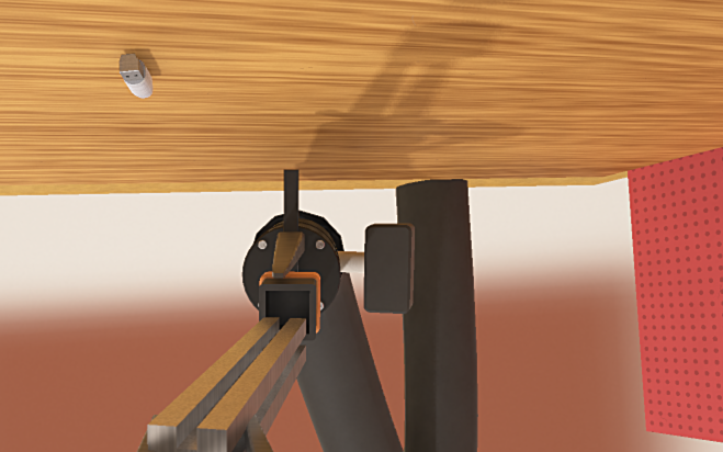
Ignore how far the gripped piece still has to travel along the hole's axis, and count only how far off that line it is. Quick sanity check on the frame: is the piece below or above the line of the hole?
Below

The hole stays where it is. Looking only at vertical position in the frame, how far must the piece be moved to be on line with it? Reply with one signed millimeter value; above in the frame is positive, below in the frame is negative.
+6.3 mm

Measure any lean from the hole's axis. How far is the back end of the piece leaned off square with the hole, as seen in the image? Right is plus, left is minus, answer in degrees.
-5°
